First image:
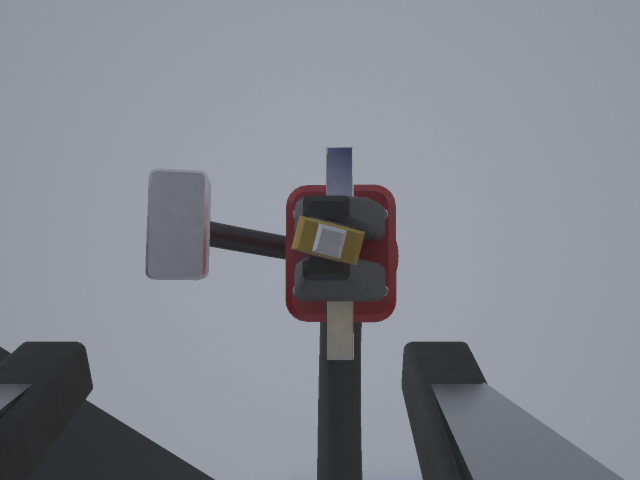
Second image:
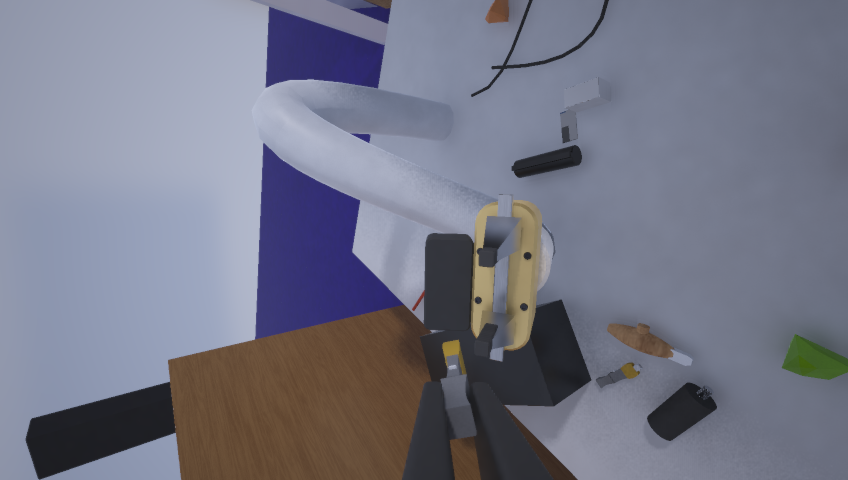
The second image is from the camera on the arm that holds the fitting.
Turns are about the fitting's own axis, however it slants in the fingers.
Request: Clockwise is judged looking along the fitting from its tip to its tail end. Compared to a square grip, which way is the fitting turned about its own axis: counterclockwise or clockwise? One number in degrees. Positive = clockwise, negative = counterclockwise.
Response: 14.1
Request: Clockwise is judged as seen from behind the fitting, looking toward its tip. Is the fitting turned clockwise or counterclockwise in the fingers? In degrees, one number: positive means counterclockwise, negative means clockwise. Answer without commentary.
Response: 14.1
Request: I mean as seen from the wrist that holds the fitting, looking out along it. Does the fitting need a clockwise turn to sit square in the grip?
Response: yes
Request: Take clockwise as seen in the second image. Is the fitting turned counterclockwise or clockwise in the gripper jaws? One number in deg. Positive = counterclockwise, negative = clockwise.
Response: 14.1
